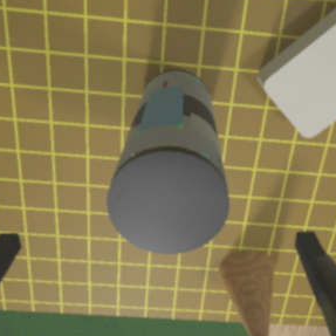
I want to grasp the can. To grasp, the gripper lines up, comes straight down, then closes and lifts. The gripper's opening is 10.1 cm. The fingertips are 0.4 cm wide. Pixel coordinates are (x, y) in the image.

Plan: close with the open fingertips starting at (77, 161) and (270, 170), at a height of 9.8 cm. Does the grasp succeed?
Yes
